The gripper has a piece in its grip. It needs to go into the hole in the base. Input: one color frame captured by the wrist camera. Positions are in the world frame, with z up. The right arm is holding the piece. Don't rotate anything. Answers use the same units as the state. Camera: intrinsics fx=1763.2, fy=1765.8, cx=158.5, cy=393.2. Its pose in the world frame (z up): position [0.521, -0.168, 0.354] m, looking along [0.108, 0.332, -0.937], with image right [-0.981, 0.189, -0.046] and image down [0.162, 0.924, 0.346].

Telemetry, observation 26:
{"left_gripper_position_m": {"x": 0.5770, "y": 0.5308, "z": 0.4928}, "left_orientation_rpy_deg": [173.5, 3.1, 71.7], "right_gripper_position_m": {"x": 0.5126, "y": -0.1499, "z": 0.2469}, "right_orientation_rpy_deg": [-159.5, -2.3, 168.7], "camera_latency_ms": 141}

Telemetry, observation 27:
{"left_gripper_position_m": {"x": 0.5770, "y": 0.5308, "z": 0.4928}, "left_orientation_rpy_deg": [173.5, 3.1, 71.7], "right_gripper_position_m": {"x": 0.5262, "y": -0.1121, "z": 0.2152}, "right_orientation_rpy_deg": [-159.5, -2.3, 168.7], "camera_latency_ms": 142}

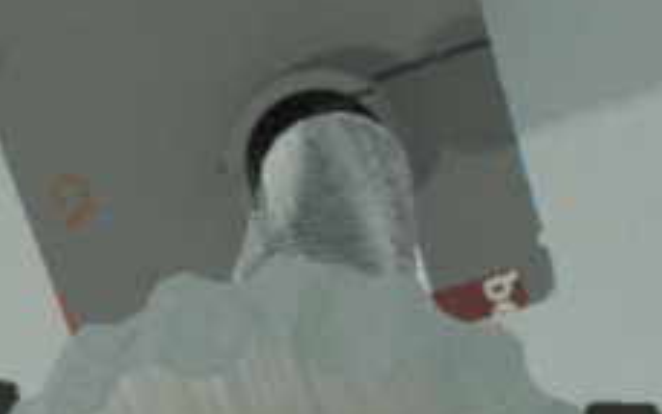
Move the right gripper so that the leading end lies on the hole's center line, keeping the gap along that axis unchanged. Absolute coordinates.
{"x": 0.5282, "y": -0.1113, "z": 0.2152}
